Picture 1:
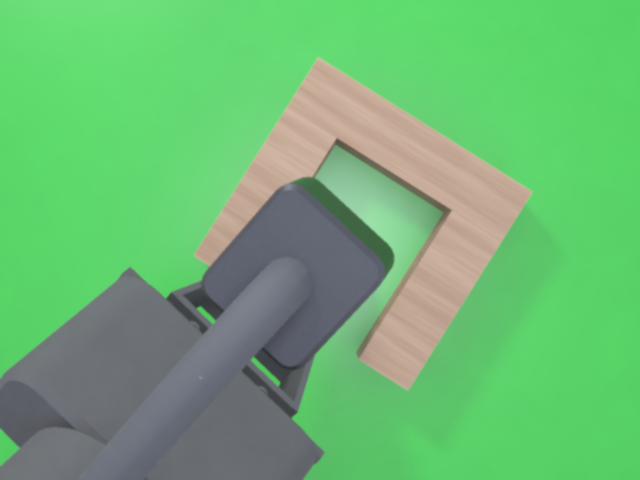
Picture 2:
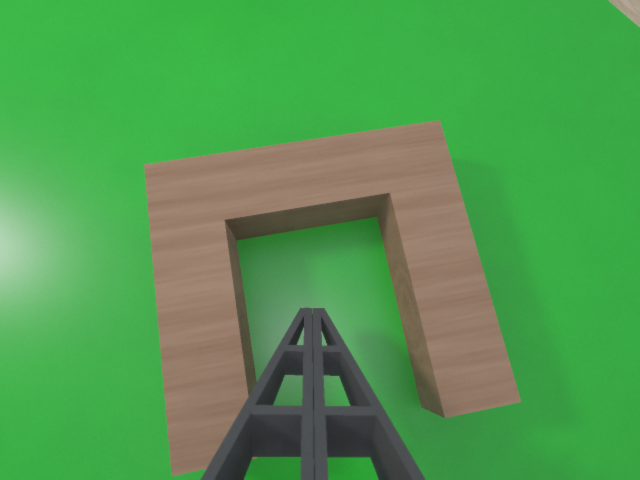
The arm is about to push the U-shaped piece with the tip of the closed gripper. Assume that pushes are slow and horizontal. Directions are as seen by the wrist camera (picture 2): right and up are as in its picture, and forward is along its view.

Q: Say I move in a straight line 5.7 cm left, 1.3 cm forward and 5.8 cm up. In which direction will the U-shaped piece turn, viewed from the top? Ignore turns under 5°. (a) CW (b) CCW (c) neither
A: a

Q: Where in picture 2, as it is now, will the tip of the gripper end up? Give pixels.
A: (168, 158)
